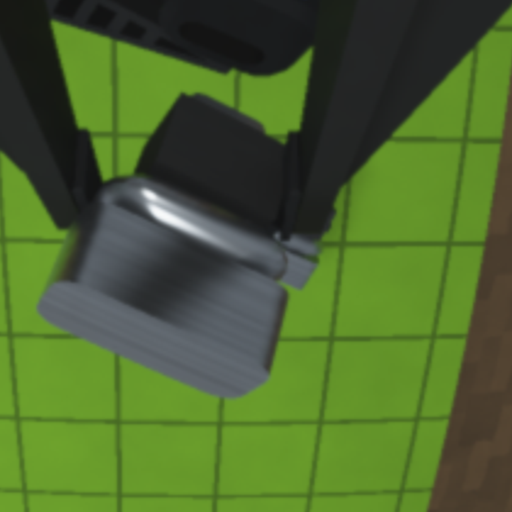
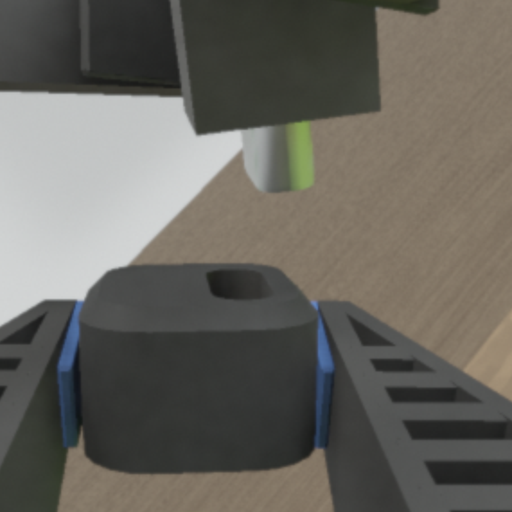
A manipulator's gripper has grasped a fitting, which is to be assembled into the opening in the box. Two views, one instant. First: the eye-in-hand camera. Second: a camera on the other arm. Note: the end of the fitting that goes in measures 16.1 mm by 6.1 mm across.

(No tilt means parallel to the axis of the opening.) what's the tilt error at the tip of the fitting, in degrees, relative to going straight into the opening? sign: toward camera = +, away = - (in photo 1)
-9°
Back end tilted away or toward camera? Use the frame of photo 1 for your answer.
toward
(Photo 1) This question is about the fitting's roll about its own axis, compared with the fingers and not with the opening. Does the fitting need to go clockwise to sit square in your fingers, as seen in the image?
No
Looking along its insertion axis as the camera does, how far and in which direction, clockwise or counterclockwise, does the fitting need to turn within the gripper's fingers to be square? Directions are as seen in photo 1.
It needs to turn 25° counterclockwise in the fingers.
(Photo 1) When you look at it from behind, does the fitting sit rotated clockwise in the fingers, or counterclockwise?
clockwise
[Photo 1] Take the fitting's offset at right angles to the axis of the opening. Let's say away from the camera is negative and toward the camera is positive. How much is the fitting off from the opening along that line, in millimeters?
-6.2 mm
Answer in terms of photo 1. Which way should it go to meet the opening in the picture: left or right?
Left
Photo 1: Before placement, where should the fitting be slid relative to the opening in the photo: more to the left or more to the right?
It should be slid more to the left.
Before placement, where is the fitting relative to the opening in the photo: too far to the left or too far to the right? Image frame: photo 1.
It's too far to the right.
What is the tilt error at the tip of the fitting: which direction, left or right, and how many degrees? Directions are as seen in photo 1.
Right, 4°
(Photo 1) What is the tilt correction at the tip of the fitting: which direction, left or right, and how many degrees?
Left, 4°
